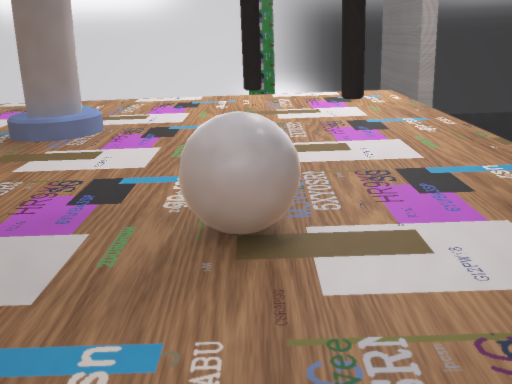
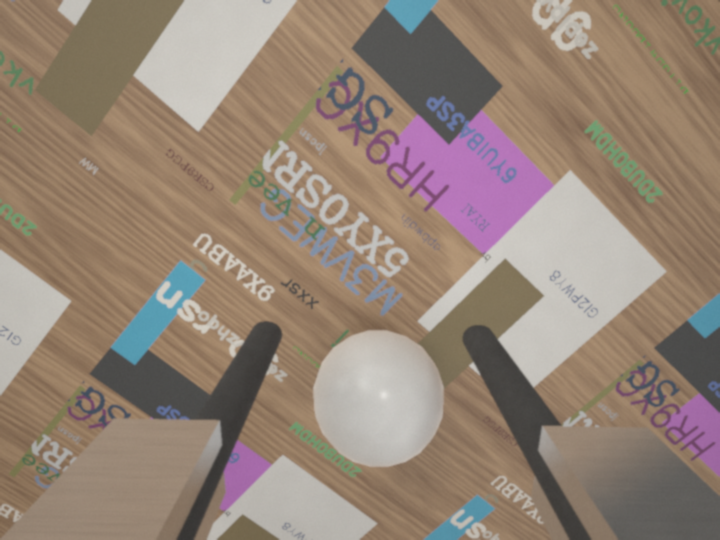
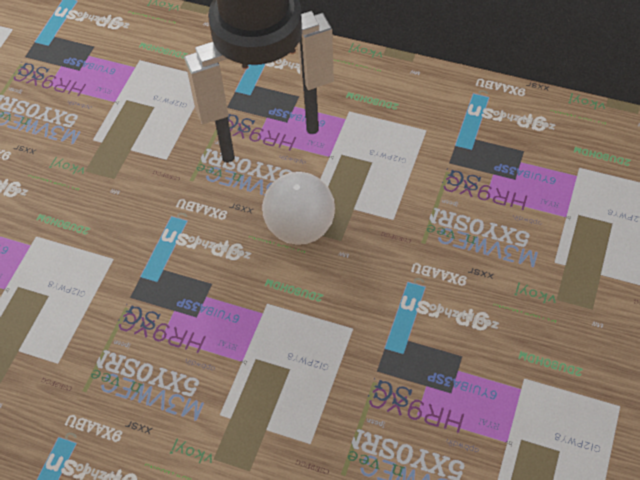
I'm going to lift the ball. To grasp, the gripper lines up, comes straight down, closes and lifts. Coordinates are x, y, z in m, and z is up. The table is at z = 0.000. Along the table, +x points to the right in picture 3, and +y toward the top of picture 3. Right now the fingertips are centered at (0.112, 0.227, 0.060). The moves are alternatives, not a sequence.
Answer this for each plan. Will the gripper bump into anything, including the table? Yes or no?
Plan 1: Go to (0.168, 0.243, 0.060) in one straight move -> No
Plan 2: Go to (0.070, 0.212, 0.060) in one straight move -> No
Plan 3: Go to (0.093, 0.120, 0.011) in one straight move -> Yes
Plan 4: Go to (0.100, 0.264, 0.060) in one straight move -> No
